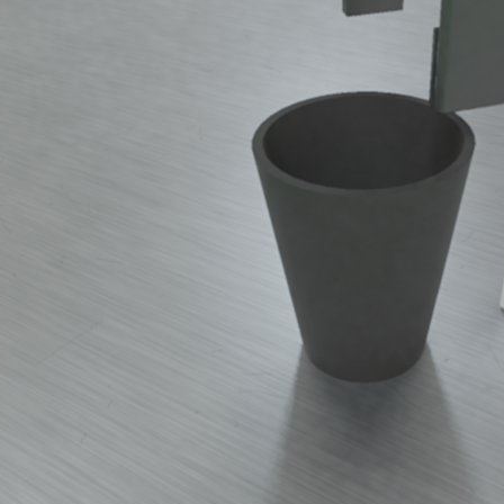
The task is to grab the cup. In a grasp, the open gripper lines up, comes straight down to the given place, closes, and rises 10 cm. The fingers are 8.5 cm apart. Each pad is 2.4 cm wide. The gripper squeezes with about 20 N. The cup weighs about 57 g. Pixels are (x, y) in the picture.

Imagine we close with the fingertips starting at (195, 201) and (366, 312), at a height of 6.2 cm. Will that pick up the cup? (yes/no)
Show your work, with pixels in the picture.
Way in: clear.
The fingers overlap it by 2.6 cm from their tips.
They meet a corner or a slope.
That's too steep for friction to hold.
Answer: no
